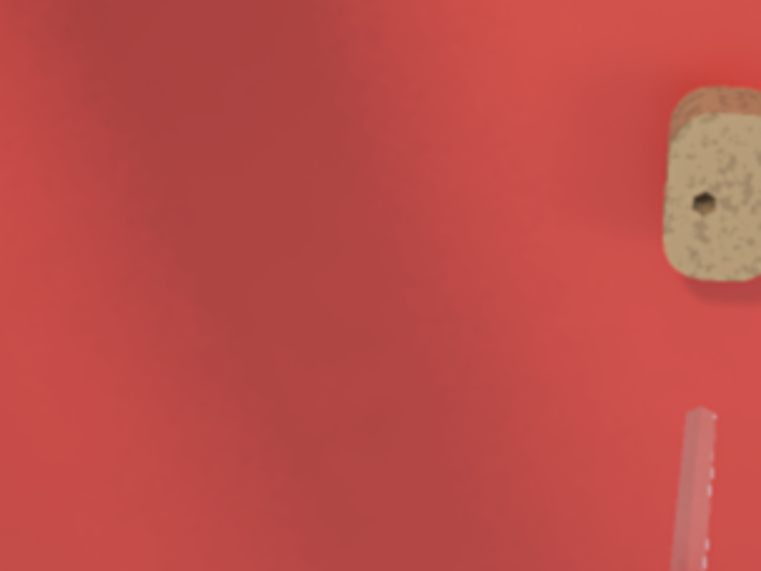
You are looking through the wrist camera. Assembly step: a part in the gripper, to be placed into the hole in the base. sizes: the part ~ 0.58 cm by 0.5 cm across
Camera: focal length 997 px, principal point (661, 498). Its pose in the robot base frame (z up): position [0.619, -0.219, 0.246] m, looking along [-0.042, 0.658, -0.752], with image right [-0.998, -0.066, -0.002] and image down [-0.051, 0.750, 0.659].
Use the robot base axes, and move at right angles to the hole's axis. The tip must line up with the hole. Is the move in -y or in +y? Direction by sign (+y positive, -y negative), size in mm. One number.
0.7
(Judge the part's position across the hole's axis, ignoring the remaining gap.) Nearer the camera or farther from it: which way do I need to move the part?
Farther from it.
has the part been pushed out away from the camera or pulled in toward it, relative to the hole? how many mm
pulled in toward the camera, 1.2 mm
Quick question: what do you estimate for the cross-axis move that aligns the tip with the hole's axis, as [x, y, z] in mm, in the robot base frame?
[-3.3, 0.7, 0.0]
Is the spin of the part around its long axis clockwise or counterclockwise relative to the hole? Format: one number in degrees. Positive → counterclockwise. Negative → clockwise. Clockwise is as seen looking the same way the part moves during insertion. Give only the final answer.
5
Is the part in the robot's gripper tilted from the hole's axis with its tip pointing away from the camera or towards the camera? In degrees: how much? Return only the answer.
Towards, 2 deg
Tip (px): (701, 418)
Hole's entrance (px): (704, 204)
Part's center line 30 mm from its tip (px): (690, 540)
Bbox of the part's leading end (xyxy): [686, 406, 715, 430]
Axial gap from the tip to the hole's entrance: 87.6 mm
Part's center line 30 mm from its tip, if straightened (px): (706, 536)
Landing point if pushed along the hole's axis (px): (690, 200)
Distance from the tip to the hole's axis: 3.4 mm
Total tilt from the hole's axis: 5 deg
